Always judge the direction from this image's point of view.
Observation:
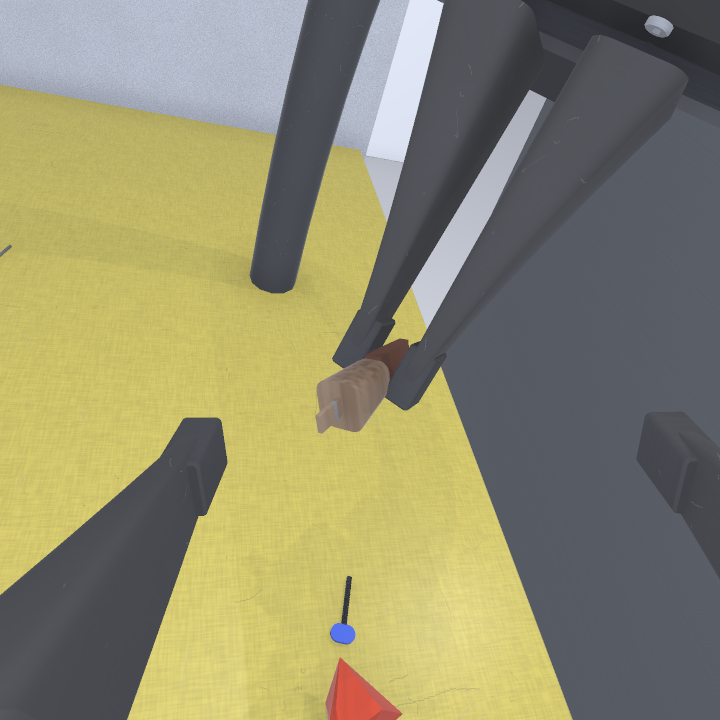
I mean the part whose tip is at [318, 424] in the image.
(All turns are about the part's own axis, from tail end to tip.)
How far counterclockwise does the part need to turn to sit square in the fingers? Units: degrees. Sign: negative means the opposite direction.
-27

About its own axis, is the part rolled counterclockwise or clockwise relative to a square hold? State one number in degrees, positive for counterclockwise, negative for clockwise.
+27
